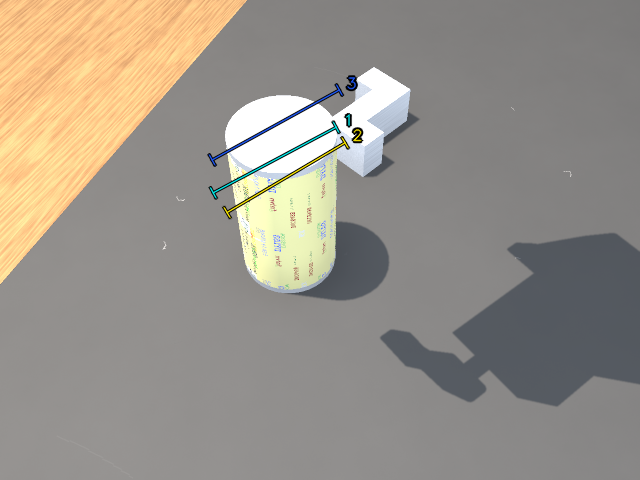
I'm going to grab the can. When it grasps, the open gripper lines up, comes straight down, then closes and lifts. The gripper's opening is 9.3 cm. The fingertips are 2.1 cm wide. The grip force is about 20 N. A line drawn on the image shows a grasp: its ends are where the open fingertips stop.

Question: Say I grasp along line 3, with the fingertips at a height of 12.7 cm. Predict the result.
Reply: The fingers miss it, and close on air.

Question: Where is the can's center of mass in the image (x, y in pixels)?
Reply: [286, 200]
